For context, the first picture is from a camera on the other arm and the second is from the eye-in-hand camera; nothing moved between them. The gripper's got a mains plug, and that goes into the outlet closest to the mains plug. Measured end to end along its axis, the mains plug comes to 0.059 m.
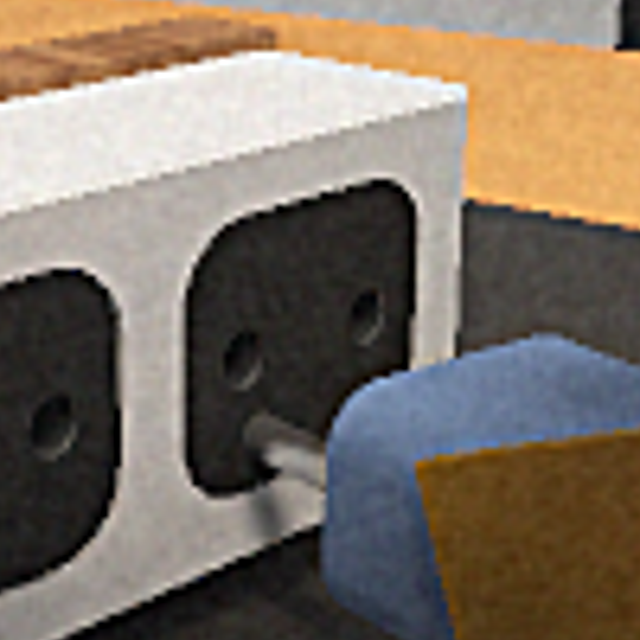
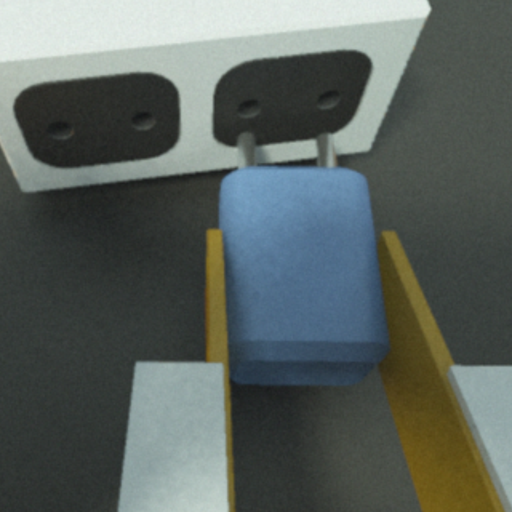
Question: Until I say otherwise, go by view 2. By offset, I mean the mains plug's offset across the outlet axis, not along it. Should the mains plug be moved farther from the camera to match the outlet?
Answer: No
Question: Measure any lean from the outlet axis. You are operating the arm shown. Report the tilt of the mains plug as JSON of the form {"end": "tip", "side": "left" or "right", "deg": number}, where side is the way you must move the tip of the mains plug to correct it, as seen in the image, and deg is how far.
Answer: {"end": "tip", "side": "left", "deg": 9}
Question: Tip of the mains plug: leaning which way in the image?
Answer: Right
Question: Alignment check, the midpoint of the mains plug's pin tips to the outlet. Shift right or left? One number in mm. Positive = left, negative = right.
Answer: -2.9
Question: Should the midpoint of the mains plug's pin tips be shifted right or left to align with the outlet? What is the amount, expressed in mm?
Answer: 2.9 mm right
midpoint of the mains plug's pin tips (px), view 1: (330, 412)
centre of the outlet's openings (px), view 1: (307, 337)
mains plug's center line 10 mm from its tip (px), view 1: (396, 443)
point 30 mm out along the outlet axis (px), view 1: (554, 412)
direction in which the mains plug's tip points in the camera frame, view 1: [-0.60, -0.29, 0.75]
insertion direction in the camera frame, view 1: [-0.72, -0.24, 0.65]
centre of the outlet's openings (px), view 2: (289, 104)
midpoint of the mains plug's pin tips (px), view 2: (285, 137)
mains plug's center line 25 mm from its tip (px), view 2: (291, 226)
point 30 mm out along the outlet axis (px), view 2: (320, 211)
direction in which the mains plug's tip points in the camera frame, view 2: [0.01, -0.91, 0.42]
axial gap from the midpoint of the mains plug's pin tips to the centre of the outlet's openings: 3.9 mm
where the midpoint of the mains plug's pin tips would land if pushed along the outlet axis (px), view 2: (282, 124)
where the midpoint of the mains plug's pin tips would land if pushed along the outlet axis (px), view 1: (300, 402)
